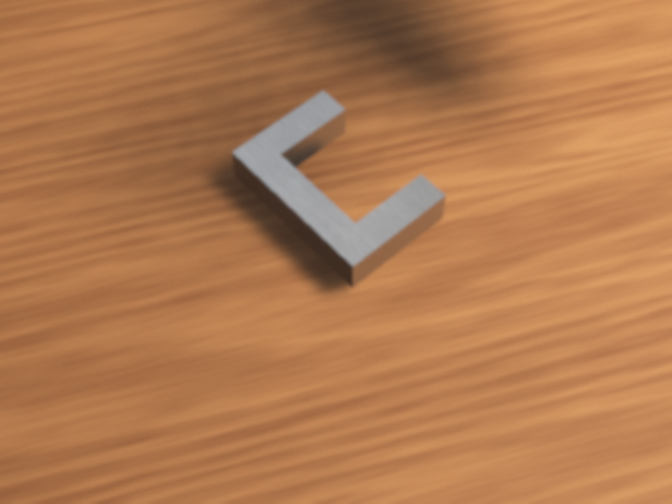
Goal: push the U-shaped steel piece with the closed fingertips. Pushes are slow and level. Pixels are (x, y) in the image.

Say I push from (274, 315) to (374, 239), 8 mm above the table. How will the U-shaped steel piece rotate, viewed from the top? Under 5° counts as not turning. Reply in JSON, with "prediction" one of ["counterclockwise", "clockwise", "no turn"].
{"prediction": "counterclockwise"}

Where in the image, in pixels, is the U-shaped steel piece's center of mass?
(327, 192)
